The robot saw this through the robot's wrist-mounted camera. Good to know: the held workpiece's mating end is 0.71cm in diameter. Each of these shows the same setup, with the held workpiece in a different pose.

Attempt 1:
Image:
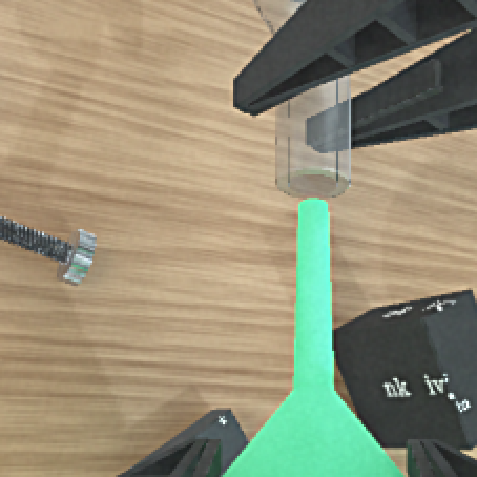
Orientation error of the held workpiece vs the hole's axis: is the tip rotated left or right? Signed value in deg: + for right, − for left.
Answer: -0.2
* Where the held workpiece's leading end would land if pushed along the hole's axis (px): [313, 191]

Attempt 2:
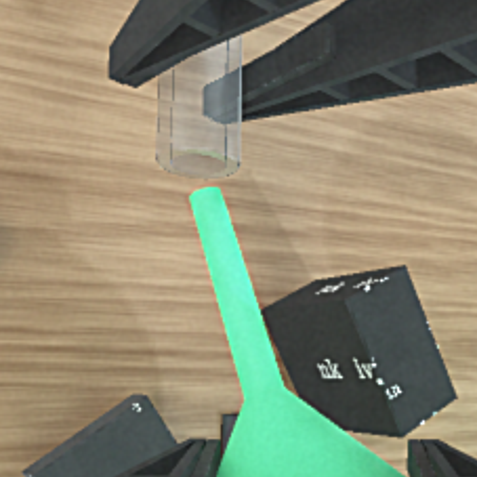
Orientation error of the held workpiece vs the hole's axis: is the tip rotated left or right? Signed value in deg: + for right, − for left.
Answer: -17.0
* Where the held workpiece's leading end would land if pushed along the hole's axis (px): [205, 176]

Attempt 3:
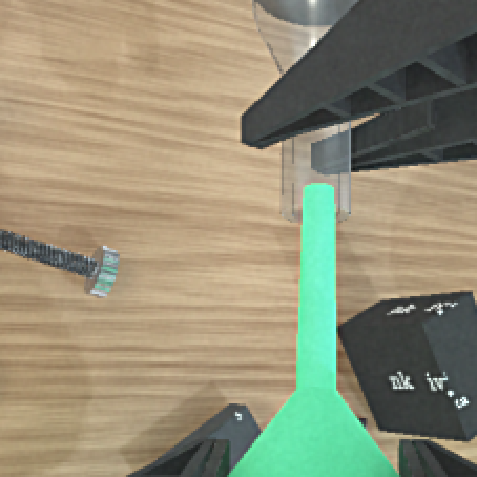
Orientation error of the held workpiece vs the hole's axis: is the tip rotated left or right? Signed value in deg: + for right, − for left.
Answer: +0.5
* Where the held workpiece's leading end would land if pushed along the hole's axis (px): [318, 188]

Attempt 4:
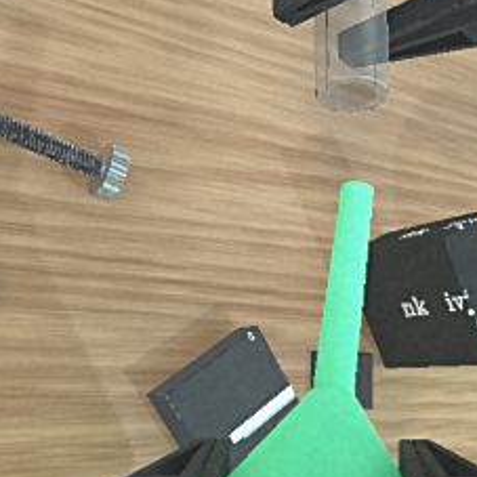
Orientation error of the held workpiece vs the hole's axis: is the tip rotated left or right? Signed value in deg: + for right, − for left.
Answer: +7.6
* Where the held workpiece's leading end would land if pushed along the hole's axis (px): [354, 78]

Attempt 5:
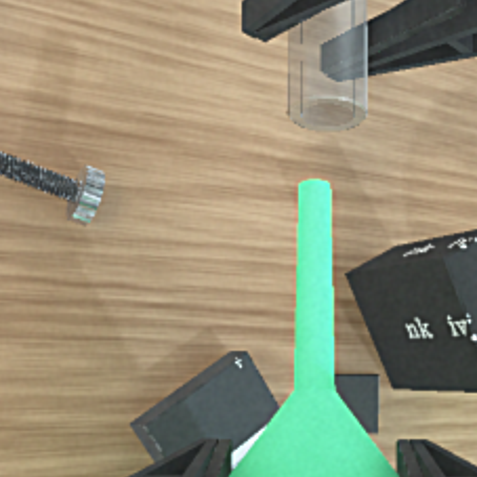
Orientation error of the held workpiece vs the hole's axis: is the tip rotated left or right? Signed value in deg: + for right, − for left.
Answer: -0.2
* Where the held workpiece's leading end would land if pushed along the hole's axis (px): [314, 123]

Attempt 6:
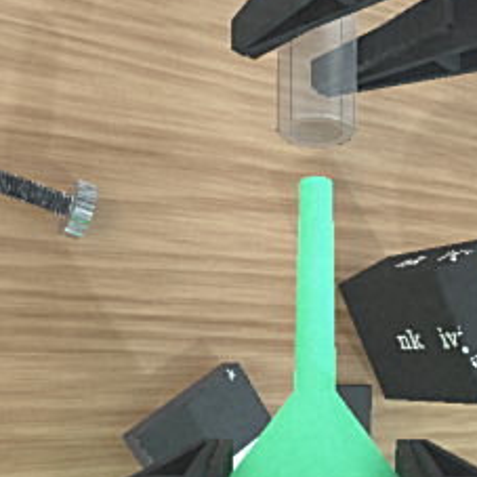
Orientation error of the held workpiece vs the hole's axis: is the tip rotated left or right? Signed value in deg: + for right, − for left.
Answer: 0.0
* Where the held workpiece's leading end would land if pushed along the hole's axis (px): [316, 133]

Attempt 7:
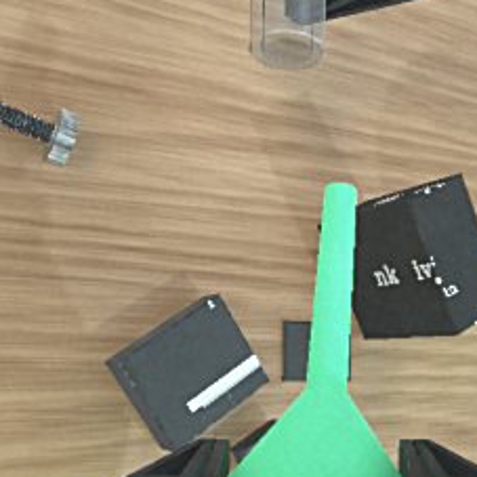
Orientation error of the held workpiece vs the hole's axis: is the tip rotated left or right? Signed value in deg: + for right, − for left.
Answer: +4.0
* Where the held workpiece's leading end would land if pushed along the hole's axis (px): [340, 52]

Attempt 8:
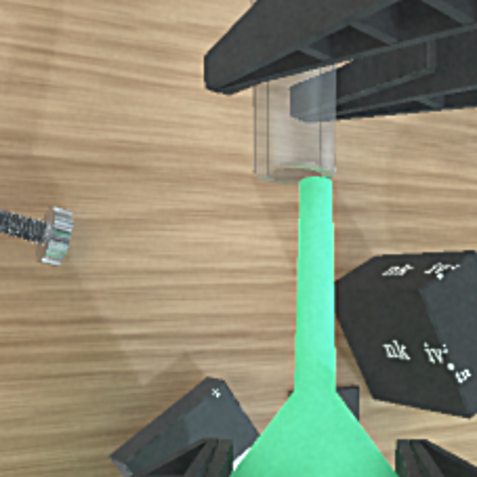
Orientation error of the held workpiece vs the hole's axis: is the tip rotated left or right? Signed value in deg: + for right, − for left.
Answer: +0.6
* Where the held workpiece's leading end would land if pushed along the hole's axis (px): [315, 180]
